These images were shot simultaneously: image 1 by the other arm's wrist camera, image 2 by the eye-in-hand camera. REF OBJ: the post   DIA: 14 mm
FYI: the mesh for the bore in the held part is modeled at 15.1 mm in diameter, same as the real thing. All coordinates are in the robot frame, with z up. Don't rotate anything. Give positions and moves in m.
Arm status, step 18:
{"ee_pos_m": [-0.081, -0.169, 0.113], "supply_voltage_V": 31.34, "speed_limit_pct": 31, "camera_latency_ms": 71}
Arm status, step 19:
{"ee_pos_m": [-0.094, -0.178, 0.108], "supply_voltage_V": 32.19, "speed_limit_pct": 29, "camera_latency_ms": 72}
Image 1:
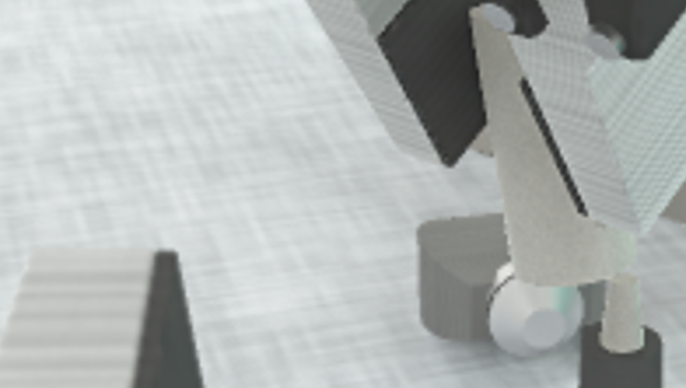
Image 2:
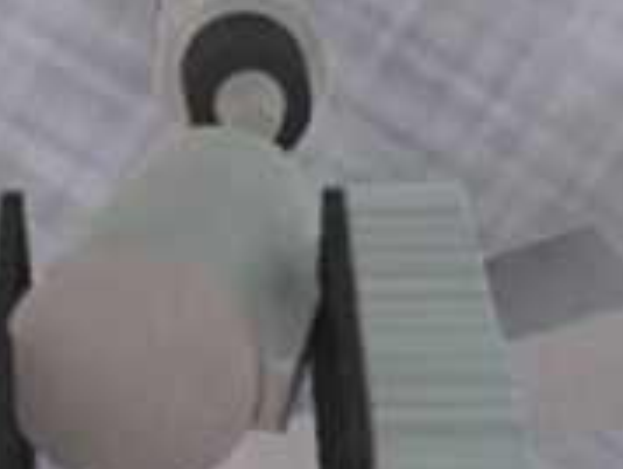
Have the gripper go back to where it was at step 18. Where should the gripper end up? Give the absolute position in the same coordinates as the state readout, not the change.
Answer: [-0.081, -0.169, 0.113]
